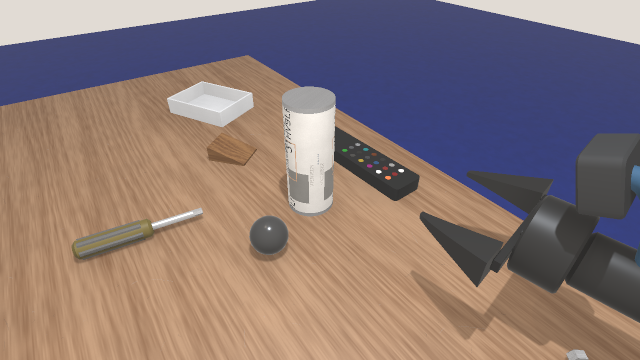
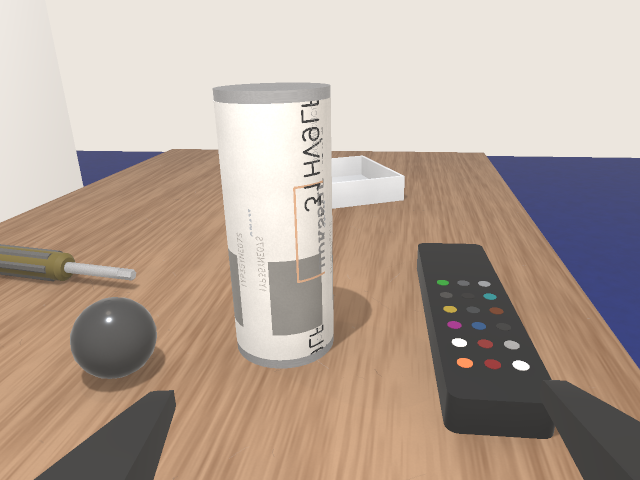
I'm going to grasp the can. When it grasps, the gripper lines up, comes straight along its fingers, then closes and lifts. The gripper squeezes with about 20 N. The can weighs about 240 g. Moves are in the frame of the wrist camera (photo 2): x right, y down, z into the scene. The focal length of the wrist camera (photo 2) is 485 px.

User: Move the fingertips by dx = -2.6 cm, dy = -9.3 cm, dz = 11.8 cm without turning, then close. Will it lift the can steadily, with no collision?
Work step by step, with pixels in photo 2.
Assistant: Open fingertips: (195, 110) and (366, 106)
Their height above the table: 12.5 cm
Way in: clear.
The fingers overlap it by 2.4 cm from their tips.
Width at the pads: 5.2 cm
Once gripped, the pads press on it about 5° from head-on.
Weight: about 240 g
Center of mass: (279, 225)
The pads can hold that.
Answer: Yes
